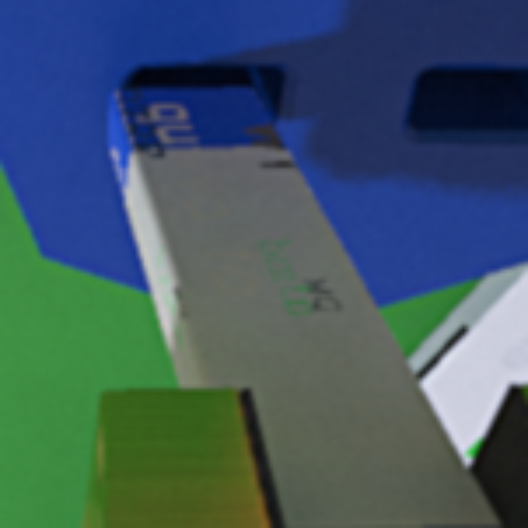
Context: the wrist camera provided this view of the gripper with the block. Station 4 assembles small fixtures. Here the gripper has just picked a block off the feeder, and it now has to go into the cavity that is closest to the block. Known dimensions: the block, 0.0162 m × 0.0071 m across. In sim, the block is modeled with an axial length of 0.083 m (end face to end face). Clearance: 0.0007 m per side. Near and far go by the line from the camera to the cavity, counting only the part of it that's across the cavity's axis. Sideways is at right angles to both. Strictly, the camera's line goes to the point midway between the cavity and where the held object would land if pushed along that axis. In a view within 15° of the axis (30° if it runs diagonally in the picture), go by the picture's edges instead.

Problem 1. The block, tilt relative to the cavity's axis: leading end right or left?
left
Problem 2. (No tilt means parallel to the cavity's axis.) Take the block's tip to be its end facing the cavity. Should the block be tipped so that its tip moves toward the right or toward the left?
Its tip should move toward the right.
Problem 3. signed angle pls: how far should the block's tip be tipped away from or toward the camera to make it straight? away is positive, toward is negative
-3.3°
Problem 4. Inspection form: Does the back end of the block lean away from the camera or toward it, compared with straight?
The back end leans 3.3° toward the camera.
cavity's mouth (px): x=208, y=103
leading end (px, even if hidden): x=179, y=115
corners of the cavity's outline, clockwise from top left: x=134, y=70, x=290, y=71, x=279, y=135, x=127, y=135
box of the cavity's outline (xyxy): [127, 70, 290, 135]
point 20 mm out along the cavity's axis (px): x=249, y=206
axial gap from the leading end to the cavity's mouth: 2.3 mm
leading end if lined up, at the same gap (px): x=212, y=113
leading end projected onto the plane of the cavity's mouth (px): x=176, y=104
